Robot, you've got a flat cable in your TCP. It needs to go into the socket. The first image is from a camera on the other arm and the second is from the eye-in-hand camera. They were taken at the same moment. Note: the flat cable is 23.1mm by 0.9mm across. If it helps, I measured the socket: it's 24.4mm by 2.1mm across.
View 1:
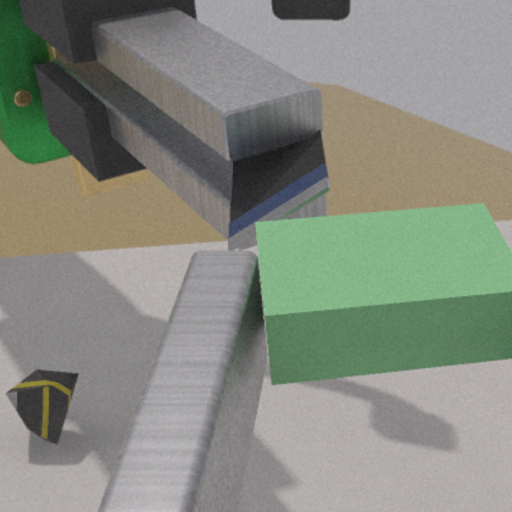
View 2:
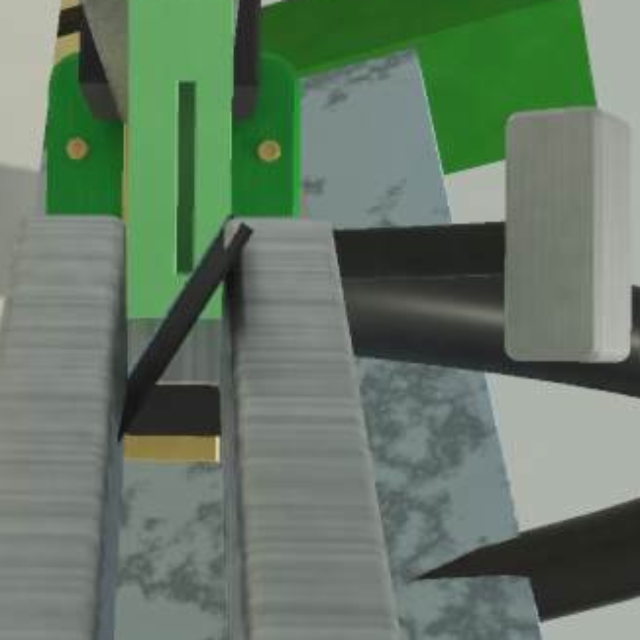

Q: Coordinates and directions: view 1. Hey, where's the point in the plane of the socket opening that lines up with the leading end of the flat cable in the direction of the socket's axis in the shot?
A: (282, 249)
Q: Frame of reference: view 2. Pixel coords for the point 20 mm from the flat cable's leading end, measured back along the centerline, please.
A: (181, 312)
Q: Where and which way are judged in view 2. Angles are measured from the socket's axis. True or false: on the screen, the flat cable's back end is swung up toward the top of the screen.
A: True
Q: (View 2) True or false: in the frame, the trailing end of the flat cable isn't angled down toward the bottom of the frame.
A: True
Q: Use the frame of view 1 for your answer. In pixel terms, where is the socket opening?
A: (358, 241)
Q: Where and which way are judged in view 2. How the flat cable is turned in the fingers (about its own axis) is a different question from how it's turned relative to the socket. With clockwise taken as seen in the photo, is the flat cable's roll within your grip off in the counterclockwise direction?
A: No
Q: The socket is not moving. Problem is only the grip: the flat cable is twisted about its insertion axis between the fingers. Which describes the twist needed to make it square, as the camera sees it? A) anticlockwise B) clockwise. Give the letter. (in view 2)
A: A
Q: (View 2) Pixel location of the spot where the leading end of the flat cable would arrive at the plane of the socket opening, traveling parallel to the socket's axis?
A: (182, 284)
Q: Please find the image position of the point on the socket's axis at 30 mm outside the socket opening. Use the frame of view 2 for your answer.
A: (182, 193)
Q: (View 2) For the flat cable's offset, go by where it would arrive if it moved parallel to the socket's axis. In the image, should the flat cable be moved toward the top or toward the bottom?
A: Top
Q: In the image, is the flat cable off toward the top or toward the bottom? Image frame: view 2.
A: Bottom
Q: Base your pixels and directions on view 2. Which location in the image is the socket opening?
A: (185, 178)
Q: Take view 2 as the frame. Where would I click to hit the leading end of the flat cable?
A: (180, 296)
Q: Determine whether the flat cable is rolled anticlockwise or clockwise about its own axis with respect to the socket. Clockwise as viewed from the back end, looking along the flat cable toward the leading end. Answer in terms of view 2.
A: Clockwise
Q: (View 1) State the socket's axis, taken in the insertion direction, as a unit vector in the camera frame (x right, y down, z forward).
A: [0.18, 0.55, -0.82]
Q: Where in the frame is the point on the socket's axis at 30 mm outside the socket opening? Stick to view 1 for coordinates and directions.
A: (337, 171)
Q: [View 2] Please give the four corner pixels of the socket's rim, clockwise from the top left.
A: (178, 81), (195, 81), (193, 274), (176, 273)
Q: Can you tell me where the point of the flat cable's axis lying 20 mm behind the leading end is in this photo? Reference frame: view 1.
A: (276, 172)
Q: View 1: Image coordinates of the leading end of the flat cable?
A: (278, 220)
